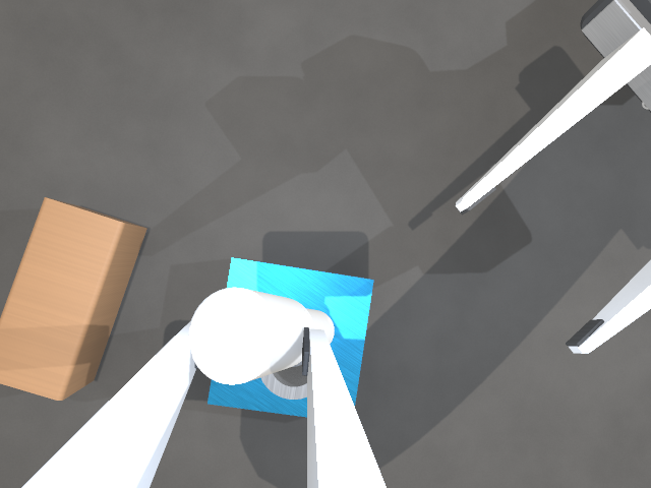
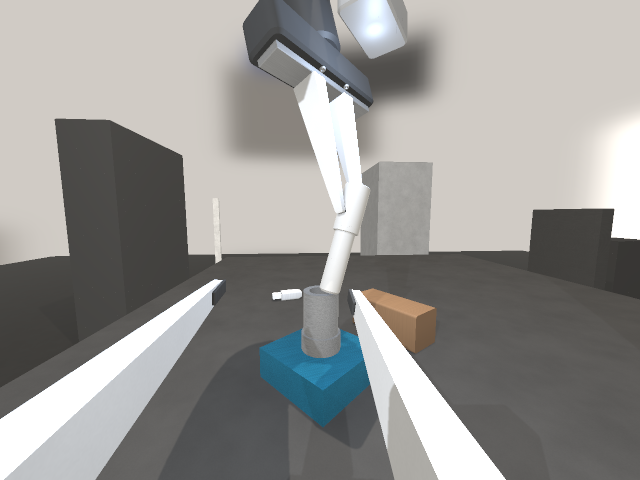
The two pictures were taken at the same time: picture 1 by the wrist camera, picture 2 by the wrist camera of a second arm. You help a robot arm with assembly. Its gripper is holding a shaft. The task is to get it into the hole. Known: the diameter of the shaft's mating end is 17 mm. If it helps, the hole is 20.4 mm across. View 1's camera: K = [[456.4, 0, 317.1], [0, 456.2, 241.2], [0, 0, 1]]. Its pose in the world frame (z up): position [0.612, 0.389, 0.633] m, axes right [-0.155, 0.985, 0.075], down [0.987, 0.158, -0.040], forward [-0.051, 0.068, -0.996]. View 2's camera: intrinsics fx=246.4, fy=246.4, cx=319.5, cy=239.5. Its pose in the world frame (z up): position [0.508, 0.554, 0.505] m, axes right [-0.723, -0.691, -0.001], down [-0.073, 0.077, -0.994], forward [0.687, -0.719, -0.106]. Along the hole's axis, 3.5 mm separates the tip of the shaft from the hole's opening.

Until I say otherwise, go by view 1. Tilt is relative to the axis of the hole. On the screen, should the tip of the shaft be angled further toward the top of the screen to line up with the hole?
Yes
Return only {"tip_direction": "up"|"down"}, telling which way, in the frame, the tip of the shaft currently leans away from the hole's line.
{"tip_direction": "down"}
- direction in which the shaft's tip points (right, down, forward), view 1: [0.20, 0.18, 0.96]
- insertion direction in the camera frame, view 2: [0.00, 0.99, 0.11]
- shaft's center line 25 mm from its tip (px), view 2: (337, 262)
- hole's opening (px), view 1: (294, 362)
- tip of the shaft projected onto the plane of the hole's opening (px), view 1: (314, 329)
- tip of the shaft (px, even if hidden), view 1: (315, 330)
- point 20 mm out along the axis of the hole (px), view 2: (320, 268)
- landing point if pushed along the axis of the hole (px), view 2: (328, 295)
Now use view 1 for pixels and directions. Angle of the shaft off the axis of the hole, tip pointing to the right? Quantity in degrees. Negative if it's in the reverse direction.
16
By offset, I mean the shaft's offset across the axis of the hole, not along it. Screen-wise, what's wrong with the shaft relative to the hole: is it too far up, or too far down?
It's too far up on the screen.
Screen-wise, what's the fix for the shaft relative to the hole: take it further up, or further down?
Take it further down on the screen.
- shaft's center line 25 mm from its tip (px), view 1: (300, 331)
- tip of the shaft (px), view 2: (328, 291)
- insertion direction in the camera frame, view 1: [-0.08, 0.04, 1.00]
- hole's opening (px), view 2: (320, 290)
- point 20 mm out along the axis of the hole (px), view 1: (295, 374)
